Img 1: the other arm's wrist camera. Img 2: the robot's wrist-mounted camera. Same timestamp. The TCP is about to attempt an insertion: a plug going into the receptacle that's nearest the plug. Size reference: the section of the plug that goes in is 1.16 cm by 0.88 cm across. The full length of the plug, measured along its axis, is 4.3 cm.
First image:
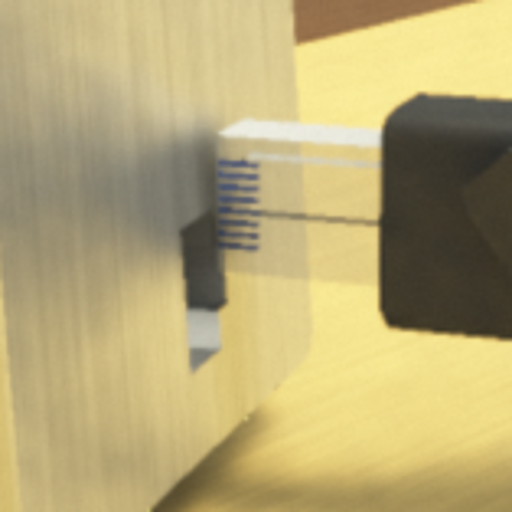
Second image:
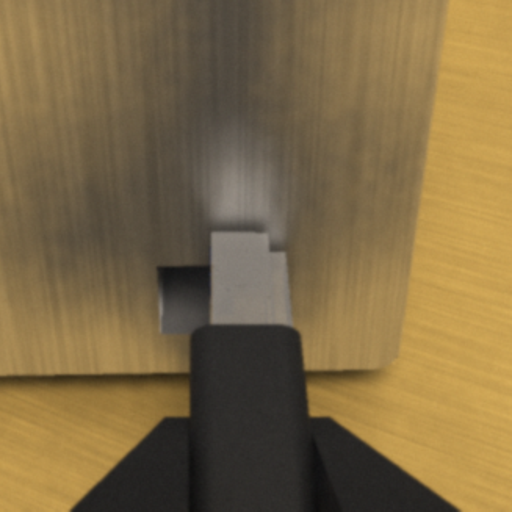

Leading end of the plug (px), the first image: (227, 194)
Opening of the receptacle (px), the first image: (201, 291)
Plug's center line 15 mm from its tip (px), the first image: (397, 208)
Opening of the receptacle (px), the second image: (187, 300)
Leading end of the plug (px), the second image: (238, 264)
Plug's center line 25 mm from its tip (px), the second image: (247, 462)
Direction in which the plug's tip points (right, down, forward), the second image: [0.00, -0.59, 0.81]
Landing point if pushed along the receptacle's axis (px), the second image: (238, 261)
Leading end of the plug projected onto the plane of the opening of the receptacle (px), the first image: (222, 194)

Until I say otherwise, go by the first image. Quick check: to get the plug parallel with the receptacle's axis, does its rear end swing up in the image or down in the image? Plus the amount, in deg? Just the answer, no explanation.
Up, 4 degrees

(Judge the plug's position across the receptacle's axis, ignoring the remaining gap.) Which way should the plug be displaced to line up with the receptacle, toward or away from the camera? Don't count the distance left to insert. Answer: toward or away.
toward

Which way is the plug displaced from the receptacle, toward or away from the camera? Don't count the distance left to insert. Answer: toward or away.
away

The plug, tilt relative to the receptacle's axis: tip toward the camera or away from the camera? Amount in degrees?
Toward, 1 degree

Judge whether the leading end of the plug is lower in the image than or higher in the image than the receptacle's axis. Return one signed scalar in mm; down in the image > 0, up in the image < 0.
-8.0

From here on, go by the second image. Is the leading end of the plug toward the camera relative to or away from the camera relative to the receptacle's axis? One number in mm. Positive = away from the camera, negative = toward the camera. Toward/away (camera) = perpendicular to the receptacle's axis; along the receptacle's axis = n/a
-6.6

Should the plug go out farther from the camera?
Yes

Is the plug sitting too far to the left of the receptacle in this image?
No
